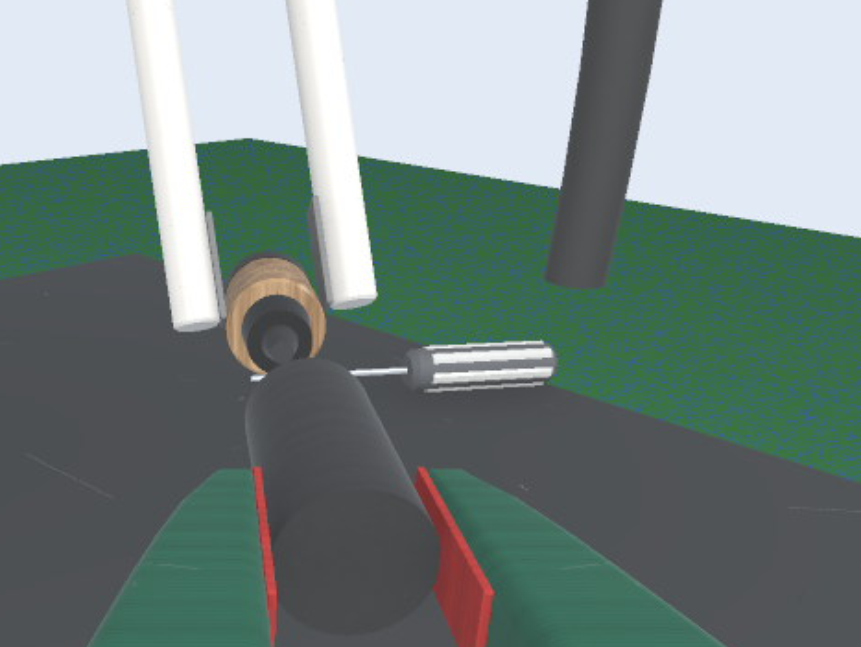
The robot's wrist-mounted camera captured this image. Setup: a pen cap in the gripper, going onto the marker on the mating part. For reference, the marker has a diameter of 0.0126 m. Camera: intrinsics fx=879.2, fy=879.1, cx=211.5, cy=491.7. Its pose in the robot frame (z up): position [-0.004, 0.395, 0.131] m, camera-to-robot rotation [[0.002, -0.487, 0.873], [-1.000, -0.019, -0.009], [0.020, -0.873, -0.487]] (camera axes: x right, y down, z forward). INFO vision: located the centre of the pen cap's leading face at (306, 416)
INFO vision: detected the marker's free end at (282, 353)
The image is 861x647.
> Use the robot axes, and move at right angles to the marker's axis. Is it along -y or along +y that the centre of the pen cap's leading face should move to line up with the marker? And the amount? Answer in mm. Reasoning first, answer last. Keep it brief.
Move right ≈ -1.0 mm, along [0.02, -0.95, 0.31]
Move farther from the camera ≈ -1.9 mm, along [-0.07, -0.31, -0.95]
y: -1.0 × -0.95 + -1.9 × -0.31 = 1.5 mm
Answer: 1.5 mm +y
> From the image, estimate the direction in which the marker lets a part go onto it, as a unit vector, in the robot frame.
[1.00, 0.00, -0.08]
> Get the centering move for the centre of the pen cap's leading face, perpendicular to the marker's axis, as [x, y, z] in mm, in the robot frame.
[0.1, 1.5, 1.5]
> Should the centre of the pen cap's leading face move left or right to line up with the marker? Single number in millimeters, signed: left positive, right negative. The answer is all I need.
1.0
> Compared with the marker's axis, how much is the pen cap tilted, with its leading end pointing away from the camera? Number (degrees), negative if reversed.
-3
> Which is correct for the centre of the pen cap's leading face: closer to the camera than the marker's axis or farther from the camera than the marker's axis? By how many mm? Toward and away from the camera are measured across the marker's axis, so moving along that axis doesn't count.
1.9 mm farther
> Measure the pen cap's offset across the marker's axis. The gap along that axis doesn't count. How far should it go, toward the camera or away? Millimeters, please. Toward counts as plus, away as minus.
+1.9 mm
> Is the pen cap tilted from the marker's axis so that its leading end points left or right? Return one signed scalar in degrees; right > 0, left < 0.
-1
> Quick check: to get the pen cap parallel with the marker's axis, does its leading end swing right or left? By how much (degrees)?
1° right
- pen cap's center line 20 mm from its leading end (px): (328, 481)
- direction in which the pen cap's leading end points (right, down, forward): [-0.03, -0.46, 0.89]
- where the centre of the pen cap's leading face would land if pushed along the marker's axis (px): (291, 362)
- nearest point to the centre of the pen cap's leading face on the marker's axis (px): (296, 406)
